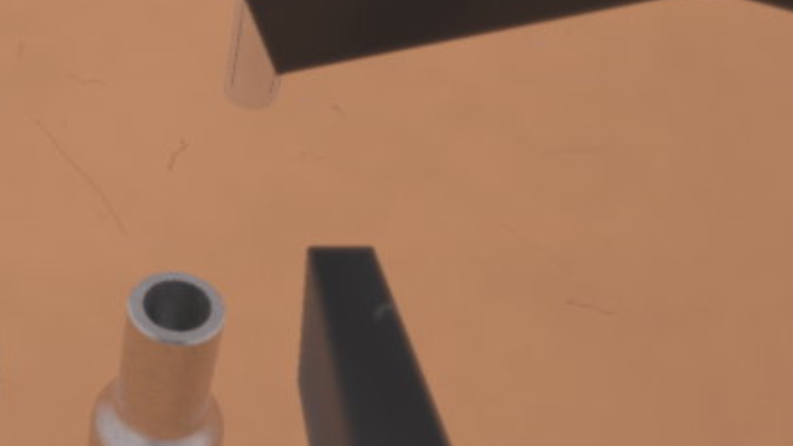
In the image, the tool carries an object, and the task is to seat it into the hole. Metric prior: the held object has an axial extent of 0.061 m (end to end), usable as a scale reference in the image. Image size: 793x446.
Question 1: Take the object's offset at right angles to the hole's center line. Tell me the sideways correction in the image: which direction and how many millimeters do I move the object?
Left, 4.3 mm

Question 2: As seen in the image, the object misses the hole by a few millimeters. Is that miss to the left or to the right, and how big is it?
To the right, 4.3 mm

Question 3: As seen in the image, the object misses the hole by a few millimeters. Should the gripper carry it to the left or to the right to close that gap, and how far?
To the left, 4.3 mm

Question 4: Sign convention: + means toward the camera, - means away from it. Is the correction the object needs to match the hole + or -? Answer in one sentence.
The correction is +.

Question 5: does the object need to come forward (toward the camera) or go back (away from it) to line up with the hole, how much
forward, 1.7 mm
